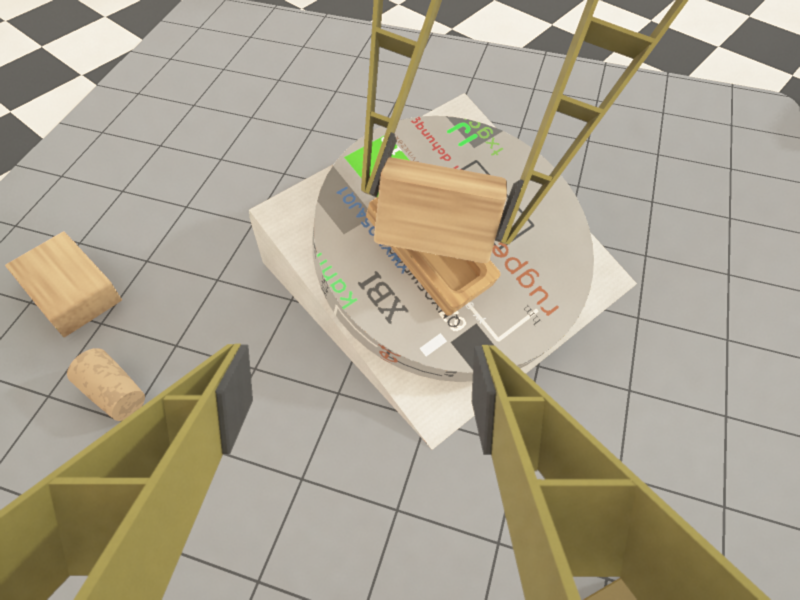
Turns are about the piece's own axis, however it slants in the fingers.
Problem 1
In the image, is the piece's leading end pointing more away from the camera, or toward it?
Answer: away
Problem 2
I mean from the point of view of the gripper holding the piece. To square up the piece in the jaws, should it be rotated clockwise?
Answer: yes
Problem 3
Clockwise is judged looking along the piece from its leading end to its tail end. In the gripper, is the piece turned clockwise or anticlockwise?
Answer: clockwise
